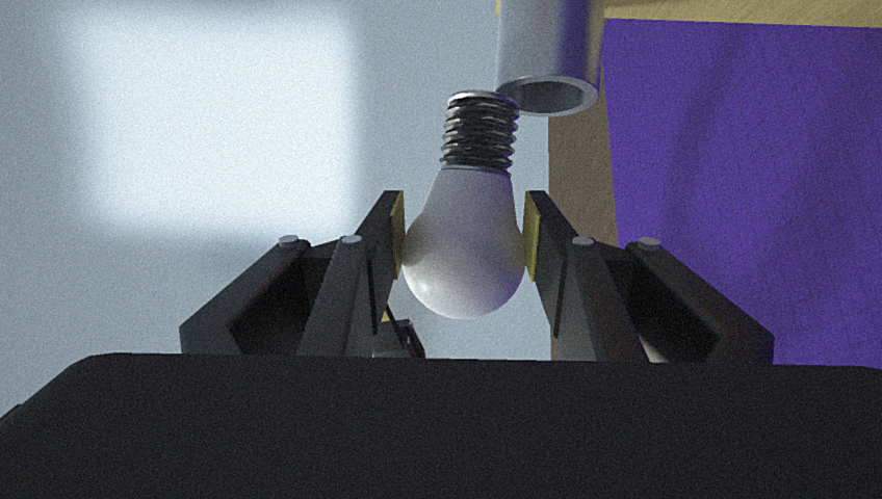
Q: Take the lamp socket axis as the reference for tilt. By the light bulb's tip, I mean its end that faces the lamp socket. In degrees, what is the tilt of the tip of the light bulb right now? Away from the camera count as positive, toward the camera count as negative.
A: -3°

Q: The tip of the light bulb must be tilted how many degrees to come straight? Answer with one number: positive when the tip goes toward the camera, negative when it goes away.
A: -3°

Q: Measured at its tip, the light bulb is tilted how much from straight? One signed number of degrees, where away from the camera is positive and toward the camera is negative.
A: -3°

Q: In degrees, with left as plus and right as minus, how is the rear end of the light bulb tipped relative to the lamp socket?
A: +4°

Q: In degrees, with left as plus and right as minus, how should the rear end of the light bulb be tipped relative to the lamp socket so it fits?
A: -4°

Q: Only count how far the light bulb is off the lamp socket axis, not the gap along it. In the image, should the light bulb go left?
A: No

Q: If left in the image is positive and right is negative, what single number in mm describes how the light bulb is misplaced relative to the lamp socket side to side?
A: +20.6 mm
